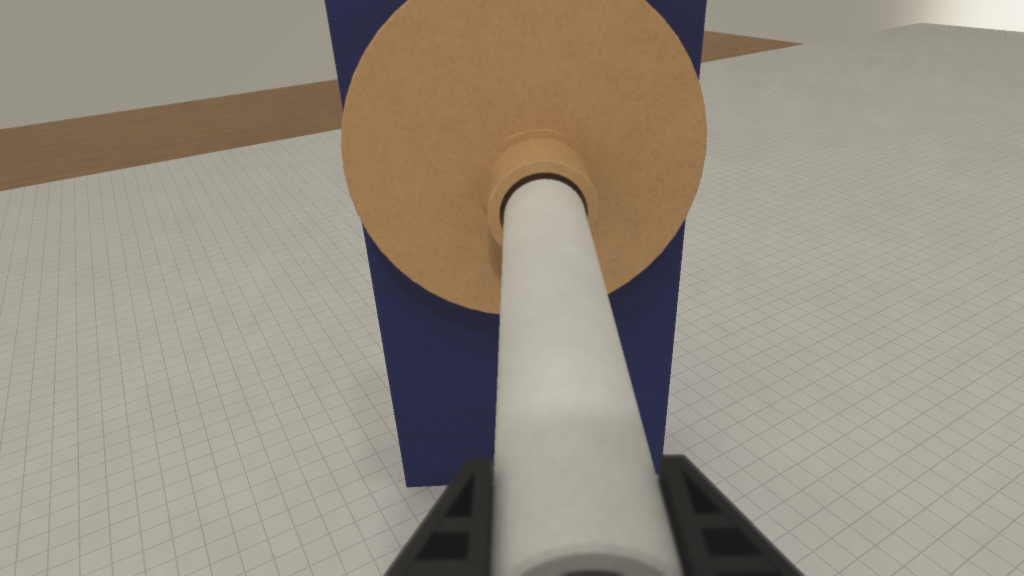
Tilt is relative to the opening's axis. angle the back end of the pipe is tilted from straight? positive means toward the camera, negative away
+2°
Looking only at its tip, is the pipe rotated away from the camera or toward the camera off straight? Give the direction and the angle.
Away from the camera, 2°
